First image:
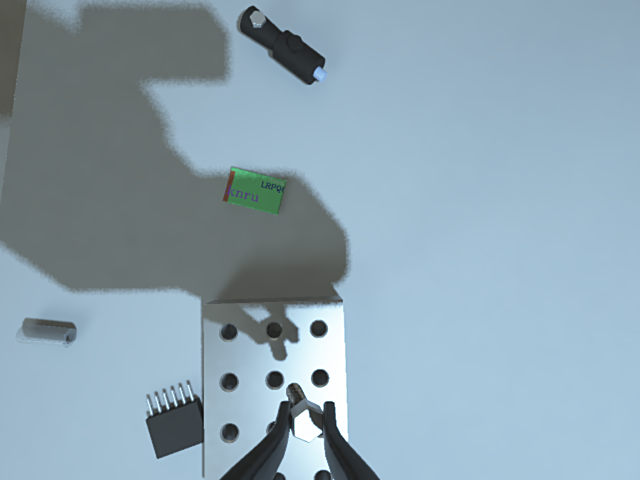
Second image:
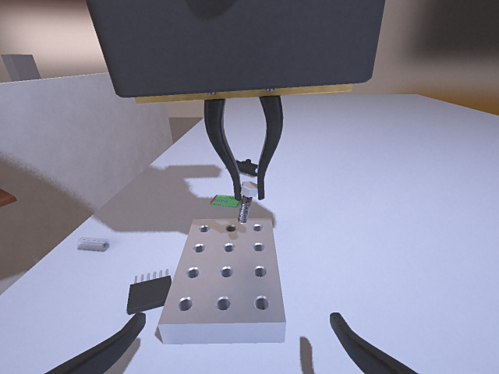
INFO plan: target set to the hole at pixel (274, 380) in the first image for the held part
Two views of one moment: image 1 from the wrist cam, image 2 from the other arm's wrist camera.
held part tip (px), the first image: (293, 390)
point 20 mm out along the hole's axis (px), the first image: (270, 394)
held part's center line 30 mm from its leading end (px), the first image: (306, 419)
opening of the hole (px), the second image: (229, 247)
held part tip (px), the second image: (241, 221)
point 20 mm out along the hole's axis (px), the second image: (227, 228)
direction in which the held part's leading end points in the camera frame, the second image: [-0.20, 0.87, 0.46]
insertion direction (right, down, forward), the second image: [0.02, 0.89, 0.46]
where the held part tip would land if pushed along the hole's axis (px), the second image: (242, 244)
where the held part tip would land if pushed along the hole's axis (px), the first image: (295, 372)

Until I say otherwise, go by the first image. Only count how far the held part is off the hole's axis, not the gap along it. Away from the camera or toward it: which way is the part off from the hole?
toward

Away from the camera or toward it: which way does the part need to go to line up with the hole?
away

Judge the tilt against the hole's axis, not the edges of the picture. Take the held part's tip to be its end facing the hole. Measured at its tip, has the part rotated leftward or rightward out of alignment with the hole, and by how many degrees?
Leftward, 12°

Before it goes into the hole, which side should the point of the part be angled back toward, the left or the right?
It should be angled back toward the right.

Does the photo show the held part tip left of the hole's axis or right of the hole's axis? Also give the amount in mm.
right, 11 mm

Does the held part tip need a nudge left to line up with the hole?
yes
